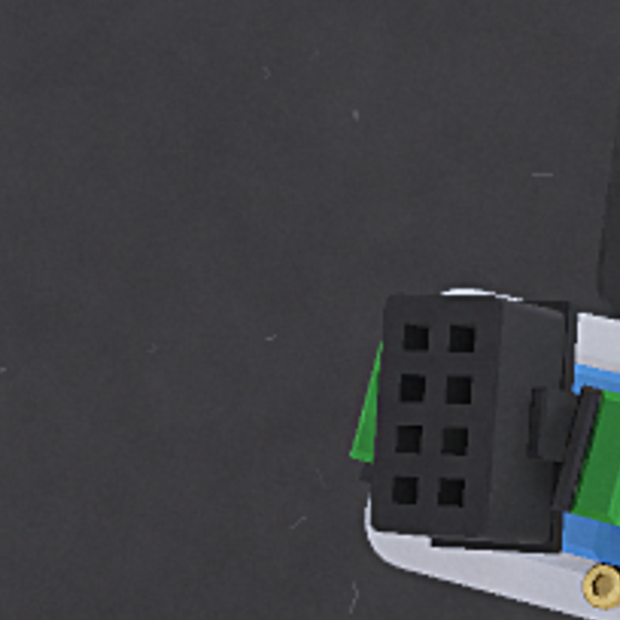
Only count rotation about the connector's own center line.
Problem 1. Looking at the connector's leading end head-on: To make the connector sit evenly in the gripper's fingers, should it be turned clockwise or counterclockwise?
Clockwise

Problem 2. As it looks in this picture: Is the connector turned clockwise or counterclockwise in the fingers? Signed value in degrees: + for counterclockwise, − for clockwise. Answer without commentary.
+10.5

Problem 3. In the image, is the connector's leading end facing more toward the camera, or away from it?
Toward

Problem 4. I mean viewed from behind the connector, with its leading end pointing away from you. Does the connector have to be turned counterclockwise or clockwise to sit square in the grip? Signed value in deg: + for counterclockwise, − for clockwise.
+10.5

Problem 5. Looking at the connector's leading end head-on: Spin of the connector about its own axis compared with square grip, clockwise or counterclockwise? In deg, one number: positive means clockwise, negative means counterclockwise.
-10.5
